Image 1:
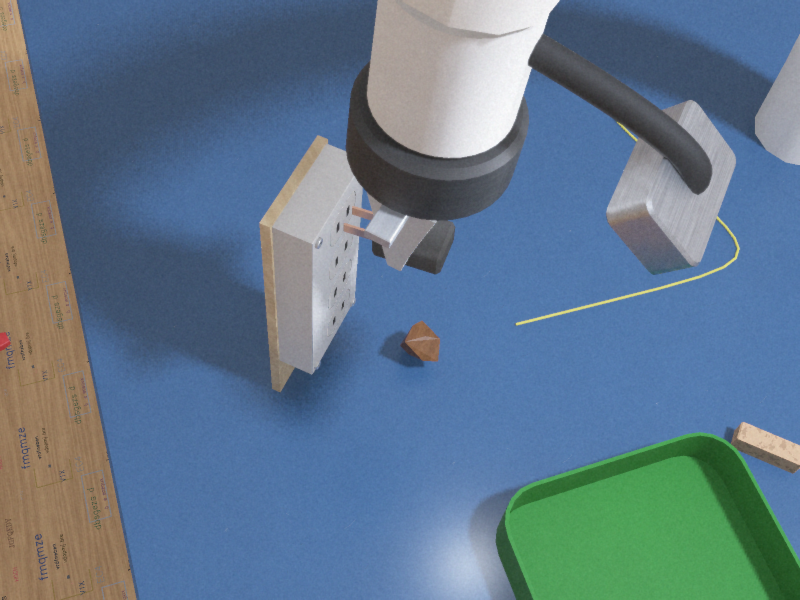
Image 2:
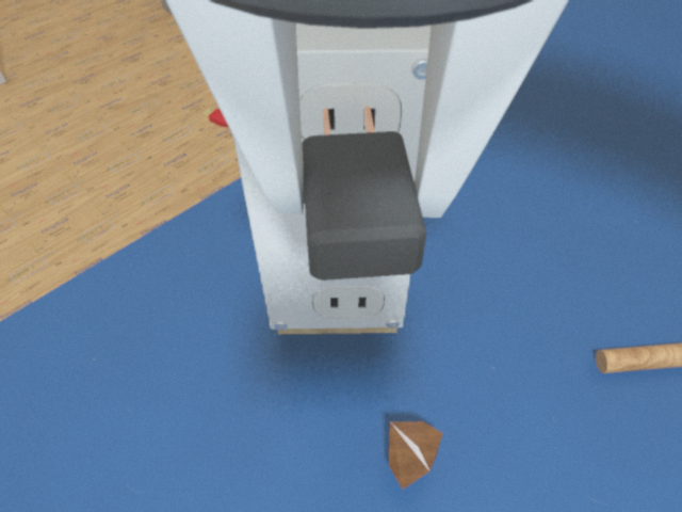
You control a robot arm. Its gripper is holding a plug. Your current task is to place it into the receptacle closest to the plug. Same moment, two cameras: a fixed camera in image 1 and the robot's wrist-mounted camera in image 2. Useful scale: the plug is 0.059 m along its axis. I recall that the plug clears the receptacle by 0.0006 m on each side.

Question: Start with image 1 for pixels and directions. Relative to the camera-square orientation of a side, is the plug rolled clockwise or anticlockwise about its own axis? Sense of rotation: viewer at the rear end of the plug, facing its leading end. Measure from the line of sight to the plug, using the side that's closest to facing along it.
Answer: clockwise

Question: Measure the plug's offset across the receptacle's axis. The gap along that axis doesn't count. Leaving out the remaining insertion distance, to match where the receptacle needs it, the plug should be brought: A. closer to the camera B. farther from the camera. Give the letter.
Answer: B

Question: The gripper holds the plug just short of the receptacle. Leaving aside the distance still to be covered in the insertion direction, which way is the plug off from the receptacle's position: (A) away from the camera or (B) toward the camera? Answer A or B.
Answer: B

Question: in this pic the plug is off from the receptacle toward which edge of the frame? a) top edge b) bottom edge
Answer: a

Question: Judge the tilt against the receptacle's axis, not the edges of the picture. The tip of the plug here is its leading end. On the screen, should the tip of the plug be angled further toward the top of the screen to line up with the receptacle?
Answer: Yes

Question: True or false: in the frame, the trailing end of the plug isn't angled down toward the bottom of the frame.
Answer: True
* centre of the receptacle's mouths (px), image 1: [343, 219]
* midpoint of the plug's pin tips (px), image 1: [347, 218]
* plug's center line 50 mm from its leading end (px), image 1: [432, 244]
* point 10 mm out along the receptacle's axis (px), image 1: [359, 225]
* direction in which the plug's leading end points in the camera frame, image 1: [-0.94, -0.30, 0.15]
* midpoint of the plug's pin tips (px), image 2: [346, 115]
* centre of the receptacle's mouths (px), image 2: [349, 119]
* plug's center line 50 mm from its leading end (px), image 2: [363, 233]
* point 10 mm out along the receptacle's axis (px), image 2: [350, 140]
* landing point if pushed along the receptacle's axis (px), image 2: [346, 108]
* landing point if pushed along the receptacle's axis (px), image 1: [342, 216]
